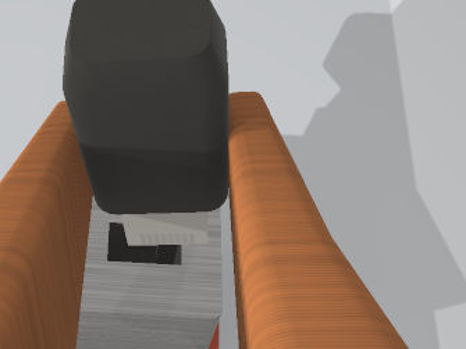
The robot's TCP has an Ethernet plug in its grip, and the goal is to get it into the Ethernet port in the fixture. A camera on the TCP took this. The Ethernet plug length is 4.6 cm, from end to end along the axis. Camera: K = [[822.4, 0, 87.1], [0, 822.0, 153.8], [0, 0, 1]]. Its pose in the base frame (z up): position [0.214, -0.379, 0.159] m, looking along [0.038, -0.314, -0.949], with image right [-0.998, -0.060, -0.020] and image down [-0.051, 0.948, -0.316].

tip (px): (167, 225)
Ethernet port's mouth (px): (144, 243)
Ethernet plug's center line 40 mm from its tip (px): (144, 60)
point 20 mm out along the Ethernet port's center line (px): (152, 183)
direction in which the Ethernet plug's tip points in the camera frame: [0.14, 0.51, 0.85]
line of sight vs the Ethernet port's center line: 25°
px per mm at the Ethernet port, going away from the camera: 5.5
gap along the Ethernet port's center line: 13.5 mm
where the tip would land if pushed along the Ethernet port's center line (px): (161, 262)
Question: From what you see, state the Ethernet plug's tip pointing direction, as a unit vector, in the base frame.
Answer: [-0.14, 0.21, -0.97]
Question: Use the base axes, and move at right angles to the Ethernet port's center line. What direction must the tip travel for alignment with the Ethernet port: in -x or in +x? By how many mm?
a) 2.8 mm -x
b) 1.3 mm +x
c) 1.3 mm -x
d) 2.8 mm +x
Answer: d
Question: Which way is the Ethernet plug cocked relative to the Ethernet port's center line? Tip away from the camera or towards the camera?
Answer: away
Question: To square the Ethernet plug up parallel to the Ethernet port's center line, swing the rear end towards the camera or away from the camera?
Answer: away
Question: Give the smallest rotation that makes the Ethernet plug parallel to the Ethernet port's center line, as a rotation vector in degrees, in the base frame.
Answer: [1, -8, -2]
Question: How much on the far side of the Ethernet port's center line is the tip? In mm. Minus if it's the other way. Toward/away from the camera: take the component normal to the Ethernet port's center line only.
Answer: -2.9
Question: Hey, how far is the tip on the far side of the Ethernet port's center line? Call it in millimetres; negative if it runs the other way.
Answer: -2.9
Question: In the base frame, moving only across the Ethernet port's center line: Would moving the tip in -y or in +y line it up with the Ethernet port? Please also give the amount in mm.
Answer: -y, 3.1 mm
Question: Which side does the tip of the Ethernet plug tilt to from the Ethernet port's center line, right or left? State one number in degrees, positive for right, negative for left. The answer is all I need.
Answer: 8
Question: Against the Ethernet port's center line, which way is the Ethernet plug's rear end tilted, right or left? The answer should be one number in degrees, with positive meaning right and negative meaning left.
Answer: -8
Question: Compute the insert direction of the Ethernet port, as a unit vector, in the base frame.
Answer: [0.00, 0.23, -0.97]
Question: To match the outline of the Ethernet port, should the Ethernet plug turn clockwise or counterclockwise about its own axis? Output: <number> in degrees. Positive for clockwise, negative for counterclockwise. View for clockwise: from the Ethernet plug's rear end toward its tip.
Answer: 1
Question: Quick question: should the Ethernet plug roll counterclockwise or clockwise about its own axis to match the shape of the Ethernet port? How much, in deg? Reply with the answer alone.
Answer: clockwise, 1°
